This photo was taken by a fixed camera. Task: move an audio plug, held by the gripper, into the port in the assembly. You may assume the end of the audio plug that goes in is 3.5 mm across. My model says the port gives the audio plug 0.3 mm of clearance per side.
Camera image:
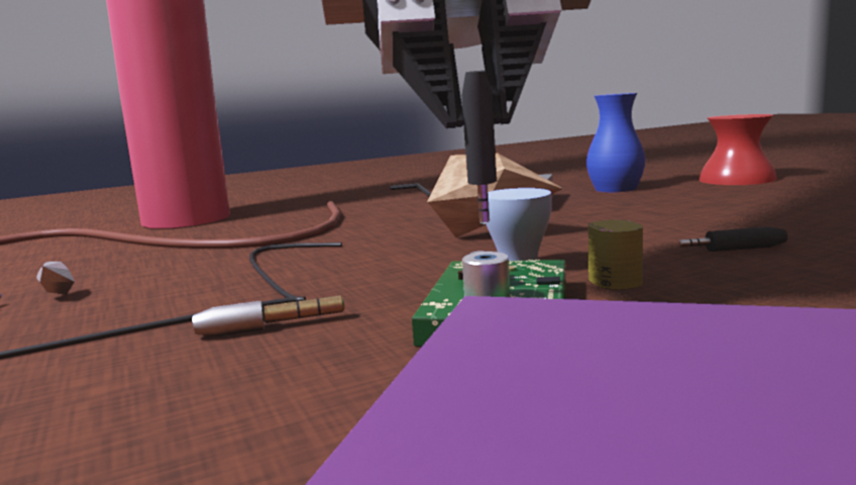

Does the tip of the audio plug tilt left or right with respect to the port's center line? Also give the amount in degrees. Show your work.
Tip at (484, 222)
30 mm back along its center line: (479, 132)
If it were straight, that would be at (480, 131)
The difference has a component of 1.0 px left
At about 3.12 px/mm, that's 1.0 / 3.12 = 0.3 mm
Its back end leans asin(0.3 / 30) = 1° that way, so its tip points right
Answer: right, 1°

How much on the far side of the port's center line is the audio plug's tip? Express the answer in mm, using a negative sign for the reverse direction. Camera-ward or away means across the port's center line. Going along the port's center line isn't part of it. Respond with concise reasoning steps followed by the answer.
Tip at (484, 222), port at (485, 257)
Gap along the axis ≈ 11.5 mm
Pushed straight in, it lands at (486, 255)
Its miss has a component of 1.2 px away from the camera
Scale that way ≈ 0.74 px/mm
Offset = 1.2 / 0.74 = 1.6 mm
Answer: 1.6

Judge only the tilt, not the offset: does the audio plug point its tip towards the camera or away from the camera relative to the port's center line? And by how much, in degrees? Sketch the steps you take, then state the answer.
If it were straight, the audio plug would be seen about 79° from end-on
It's seen about 73° from end-on
Its back end leans 79 - 73 = 6° towards the camera, so its tip points away from the camera
Answer: away, 6°
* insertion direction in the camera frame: [0.07, 0.97, 0.22]
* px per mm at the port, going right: 3.0
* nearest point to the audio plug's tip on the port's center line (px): (483, 223)
